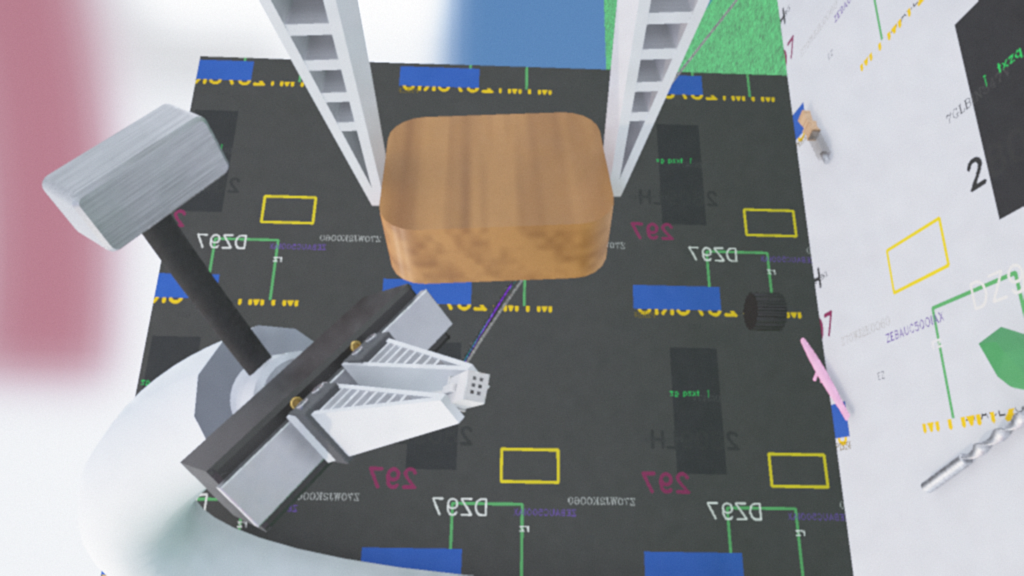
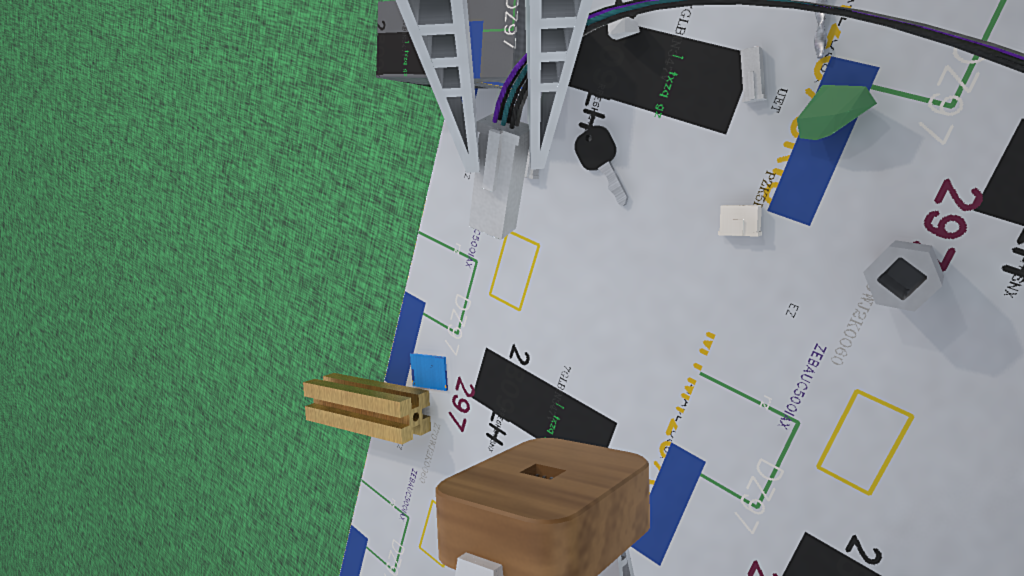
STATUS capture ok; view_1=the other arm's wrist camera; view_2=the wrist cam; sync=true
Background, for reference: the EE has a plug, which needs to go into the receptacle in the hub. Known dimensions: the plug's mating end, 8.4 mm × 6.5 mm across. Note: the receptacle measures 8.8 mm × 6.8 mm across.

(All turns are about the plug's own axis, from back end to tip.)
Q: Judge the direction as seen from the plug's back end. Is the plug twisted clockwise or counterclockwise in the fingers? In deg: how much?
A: Clockwise, 31.6 deg
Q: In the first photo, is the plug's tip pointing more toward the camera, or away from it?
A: Toward
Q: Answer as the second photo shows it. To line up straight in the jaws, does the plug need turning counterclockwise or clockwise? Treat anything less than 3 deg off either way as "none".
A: Counterclockwise
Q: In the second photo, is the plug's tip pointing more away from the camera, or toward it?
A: Away
